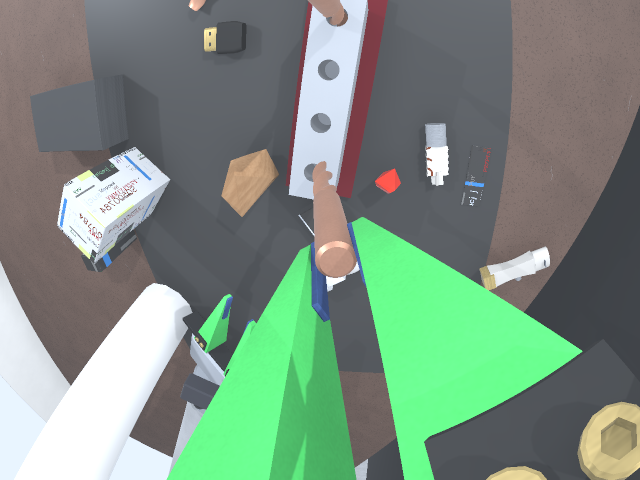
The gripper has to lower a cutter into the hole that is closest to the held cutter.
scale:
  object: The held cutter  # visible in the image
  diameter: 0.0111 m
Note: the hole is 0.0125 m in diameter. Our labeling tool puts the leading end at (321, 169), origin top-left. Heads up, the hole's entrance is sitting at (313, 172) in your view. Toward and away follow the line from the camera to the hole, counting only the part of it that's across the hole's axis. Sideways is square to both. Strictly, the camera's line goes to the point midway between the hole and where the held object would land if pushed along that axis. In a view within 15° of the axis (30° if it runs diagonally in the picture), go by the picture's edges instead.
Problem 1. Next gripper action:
Swing the cutter's rear end 6.9° left and 10.8° to the far side, pivoting on its leading end. Move the cutter 3 mm left and 8 mm to the far side. Then push it straight in.

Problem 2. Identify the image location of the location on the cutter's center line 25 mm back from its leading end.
(323, 179)

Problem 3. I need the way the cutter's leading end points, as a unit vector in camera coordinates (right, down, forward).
[-0.03, -0.42, 0.91]

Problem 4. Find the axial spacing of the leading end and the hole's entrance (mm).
8

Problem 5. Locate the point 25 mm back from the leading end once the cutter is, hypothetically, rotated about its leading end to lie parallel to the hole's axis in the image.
(313, 184)

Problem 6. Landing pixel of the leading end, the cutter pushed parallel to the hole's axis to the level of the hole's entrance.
(323, 165)
